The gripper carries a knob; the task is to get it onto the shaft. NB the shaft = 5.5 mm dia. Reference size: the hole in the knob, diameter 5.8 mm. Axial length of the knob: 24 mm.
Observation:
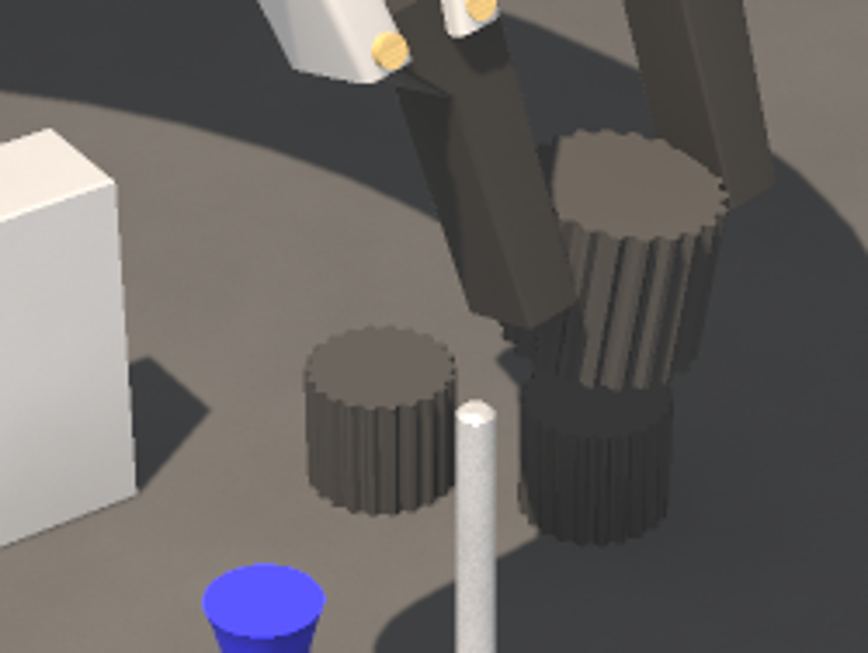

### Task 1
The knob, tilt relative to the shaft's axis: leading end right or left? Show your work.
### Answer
Leading end at (598, 332)
20 mm back along its center line: (621, 209)
If it were straight, that would be at (601, 207)
The difference has a component of 19.8 px right
At about 7.31 px/mm, that's 19.8 / 7.31 = 2.7 mm
Its rear end leans asin(2.7 / 20) = 8° that way, so its leading end points left
Answer: left
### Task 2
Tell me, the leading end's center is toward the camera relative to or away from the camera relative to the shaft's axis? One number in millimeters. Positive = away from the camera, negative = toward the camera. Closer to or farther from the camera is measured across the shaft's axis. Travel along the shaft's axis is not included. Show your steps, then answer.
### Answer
Leading end at (598, 332), shaft at (475, 408)
Gap along the axis ≈ 4.8 mm
Pushed straight on, it lands at (598, 361)
Its miss has a component of 47.7 px away from the camera
Scale that way ≈ 3.99 px/mm
Offset = 47.7 / 3.99 = 12.0 mm
Answer: 12.0
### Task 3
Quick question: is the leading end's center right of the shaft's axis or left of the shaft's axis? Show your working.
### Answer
Leading end at (598, 332), shaft at (475, 408)
Gap along the axis ≈ 4.8 mm
Pushed straight on, it lands at (598, 361)
Its miss has a component of 121.7 px right
Scale that way ≈ 7.15 px/mm
Offset = 121.7 / 7.15 = 17.0 mm
Answer: right
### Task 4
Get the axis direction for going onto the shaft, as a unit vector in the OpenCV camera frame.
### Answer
[0.00, 0.74, 0.68]
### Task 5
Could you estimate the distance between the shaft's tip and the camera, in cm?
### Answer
57.2 cm
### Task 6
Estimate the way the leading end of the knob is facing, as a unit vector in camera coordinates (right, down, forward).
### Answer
[-0.14, 0.73, 0.67]
